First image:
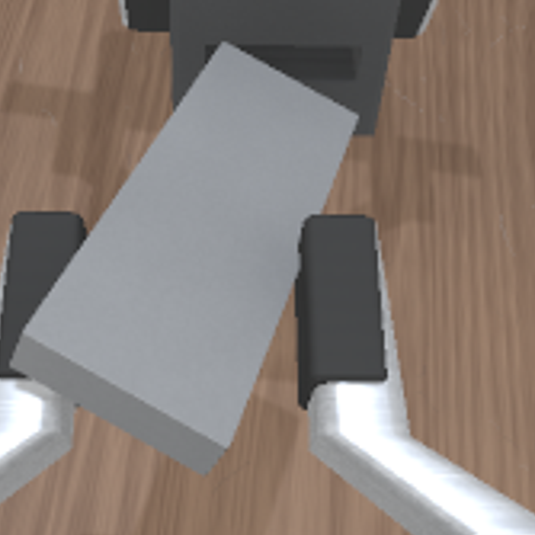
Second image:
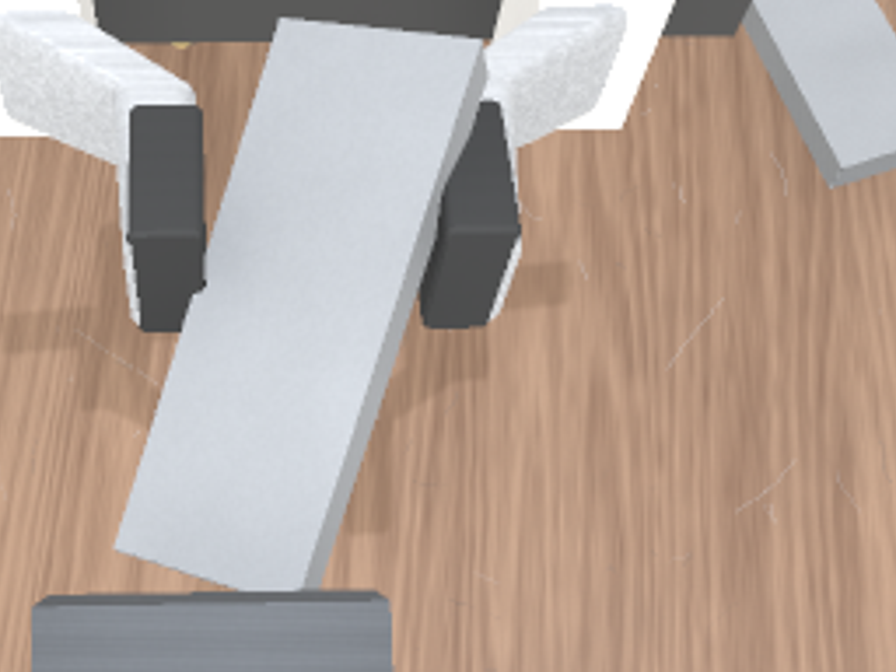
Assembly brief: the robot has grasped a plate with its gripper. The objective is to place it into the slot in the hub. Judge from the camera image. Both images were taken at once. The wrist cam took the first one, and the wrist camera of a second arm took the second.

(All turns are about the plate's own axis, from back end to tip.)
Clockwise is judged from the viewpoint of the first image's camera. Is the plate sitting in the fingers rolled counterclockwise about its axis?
No

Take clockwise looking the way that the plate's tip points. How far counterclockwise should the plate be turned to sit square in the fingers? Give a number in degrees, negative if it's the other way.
+22

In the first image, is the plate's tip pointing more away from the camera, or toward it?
Away

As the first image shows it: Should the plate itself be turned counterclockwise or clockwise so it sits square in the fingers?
Counterclockwise
